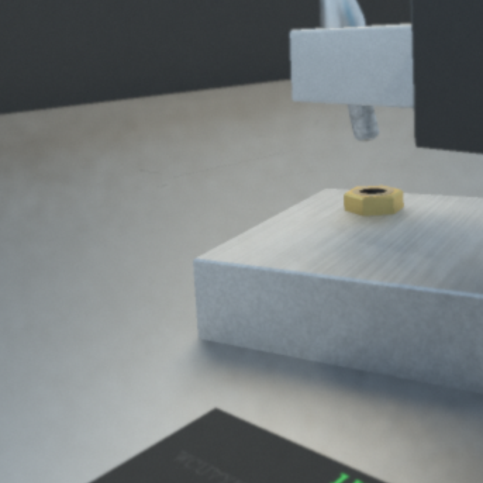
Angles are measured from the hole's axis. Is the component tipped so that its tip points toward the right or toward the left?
Its tip points toward the right.
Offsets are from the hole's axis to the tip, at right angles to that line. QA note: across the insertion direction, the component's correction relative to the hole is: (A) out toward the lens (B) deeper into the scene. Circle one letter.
A
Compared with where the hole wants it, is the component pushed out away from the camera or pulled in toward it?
Pushed out
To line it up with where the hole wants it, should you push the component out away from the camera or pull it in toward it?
Pull in
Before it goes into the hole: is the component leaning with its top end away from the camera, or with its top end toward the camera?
toward
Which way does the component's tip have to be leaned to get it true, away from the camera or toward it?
Toward
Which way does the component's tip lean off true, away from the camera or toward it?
Away
